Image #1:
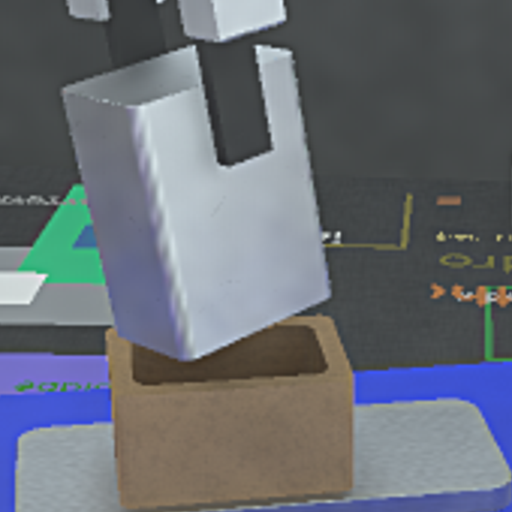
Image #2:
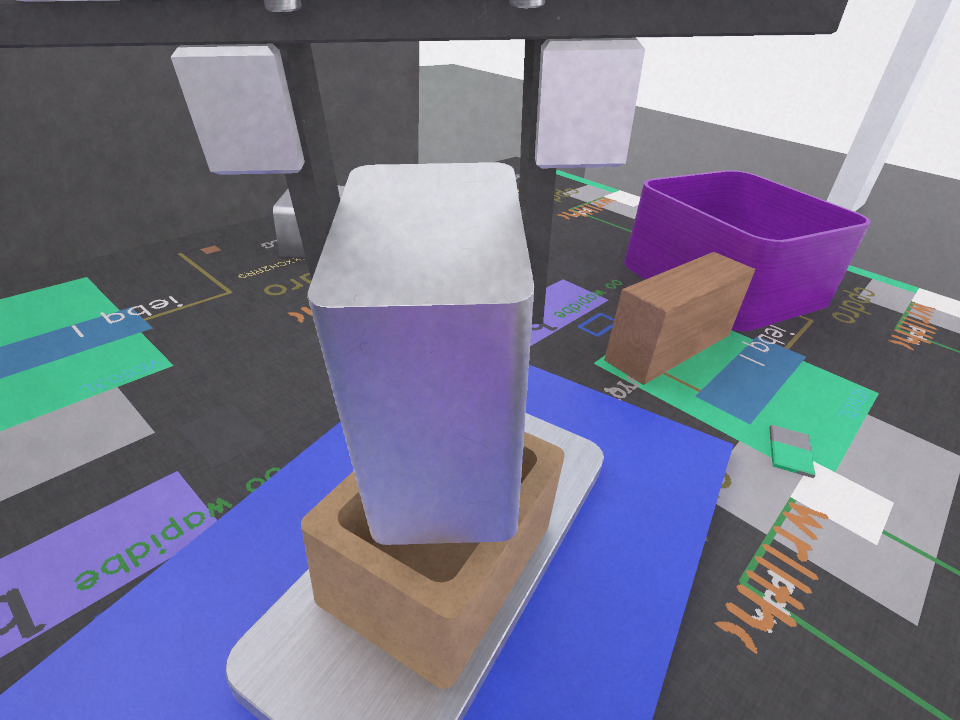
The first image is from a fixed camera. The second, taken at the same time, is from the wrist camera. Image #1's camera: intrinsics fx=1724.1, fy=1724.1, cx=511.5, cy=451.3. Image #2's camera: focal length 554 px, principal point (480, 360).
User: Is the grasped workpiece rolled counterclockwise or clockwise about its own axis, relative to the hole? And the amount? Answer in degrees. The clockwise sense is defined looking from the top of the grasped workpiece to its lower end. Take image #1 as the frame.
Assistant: Counterclockwise, 32°
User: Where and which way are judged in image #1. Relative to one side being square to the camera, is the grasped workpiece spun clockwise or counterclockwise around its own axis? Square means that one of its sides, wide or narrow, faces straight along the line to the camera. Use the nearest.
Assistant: Counterclockwise
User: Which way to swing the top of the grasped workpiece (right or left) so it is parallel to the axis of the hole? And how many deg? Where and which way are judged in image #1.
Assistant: Right, 8°
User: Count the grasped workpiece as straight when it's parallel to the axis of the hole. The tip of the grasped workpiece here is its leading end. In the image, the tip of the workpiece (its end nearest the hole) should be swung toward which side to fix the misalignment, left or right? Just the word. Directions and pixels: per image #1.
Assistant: left
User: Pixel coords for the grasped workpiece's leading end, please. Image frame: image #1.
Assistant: (225, 314)
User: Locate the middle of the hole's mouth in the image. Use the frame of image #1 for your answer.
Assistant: (227, 353)
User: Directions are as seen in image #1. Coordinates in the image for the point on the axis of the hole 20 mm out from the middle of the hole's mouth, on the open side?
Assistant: (224, 290)
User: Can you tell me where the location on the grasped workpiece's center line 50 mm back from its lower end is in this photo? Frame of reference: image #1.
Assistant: (192, 149)
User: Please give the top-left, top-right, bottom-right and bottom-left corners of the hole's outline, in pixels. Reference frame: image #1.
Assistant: (127, 334), (312, 323), (330, 373), (133, 386)
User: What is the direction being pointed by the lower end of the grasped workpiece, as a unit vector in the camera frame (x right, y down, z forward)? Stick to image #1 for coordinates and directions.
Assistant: [0.10, 0.88, 0.47]
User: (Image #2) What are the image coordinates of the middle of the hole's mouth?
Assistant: (444, 484)
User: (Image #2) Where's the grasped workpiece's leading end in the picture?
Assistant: (446, 454)
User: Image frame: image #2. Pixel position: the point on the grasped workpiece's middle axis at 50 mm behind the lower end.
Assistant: (434, 312)
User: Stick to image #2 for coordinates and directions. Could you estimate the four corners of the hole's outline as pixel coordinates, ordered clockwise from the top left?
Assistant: (329, 519), (443, 409), (542, 454), (446, 589)
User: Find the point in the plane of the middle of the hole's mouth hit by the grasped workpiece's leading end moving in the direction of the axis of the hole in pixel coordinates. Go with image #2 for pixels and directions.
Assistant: (444, 484)
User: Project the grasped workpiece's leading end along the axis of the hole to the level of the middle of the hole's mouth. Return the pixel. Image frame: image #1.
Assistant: (227, 353)
